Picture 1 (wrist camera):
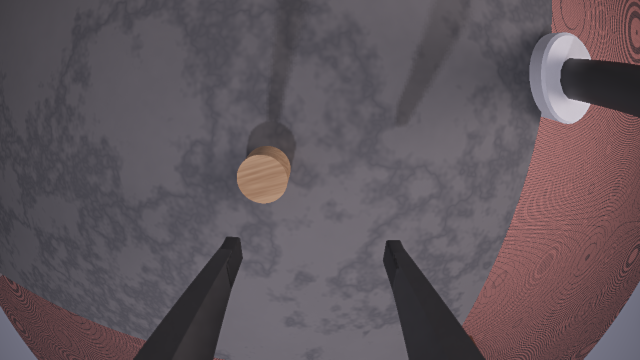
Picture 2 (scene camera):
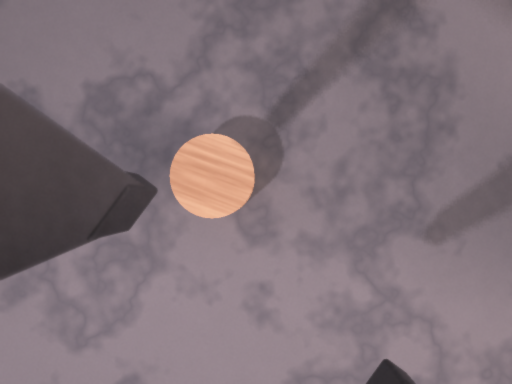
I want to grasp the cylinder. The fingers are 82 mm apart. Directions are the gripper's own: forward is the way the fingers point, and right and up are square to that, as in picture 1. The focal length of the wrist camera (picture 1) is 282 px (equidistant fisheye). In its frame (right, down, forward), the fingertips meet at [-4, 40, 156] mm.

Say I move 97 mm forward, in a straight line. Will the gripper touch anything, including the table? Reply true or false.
true
